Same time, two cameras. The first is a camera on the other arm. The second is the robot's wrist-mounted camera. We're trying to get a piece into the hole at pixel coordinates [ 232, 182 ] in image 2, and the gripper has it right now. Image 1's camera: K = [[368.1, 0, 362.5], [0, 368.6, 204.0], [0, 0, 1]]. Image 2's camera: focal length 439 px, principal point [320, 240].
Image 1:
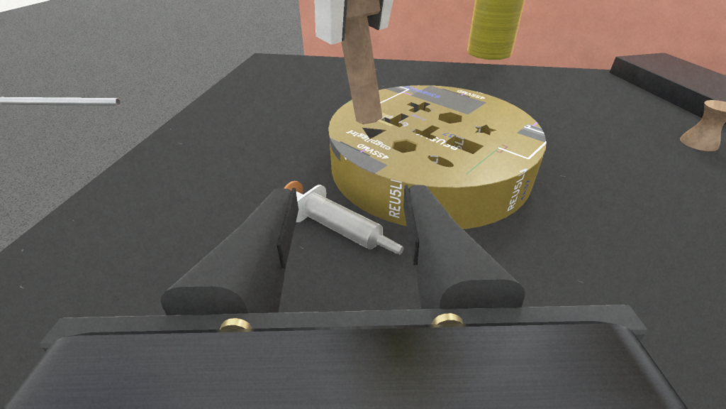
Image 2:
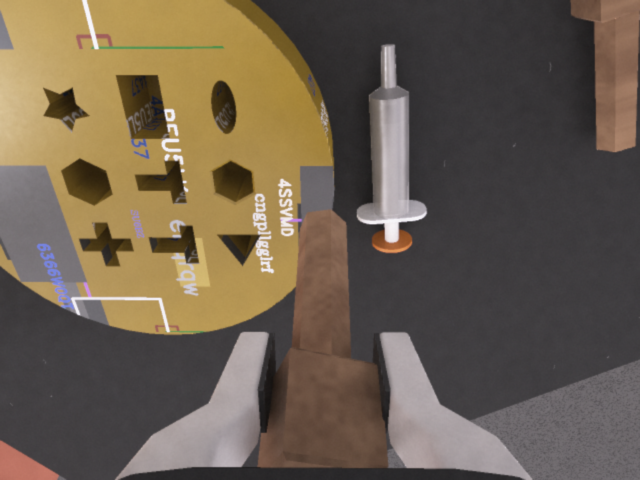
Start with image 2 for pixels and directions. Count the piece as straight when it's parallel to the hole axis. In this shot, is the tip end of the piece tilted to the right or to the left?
It's tilted to the left.
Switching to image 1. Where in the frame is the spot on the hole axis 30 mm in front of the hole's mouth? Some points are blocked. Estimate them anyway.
[407, 101]
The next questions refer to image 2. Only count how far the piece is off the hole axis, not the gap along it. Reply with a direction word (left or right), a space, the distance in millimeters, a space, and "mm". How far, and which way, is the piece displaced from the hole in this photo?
right 32.5 mm
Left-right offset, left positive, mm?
-32.5 mm
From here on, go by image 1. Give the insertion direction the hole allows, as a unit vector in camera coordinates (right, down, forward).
[0.01, 0.78, 0.63]
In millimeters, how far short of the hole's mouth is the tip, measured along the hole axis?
30.1 mm
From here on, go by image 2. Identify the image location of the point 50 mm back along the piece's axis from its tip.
[320, 374]
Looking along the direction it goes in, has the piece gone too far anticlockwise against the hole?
No
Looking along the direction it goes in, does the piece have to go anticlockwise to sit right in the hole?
Yes
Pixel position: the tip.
[322, 225]
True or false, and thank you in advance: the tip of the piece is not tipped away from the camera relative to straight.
True
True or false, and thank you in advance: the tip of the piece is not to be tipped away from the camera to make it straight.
False
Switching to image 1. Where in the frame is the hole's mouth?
[404, 145]
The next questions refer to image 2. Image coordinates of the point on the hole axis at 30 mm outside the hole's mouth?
[215, 223]
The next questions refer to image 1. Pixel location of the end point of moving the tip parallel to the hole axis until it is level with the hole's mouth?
[369, 166]
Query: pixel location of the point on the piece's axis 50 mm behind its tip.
[352, 18]
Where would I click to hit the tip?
[369, 119]
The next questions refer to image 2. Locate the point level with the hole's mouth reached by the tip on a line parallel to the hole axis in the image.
[323, 184]
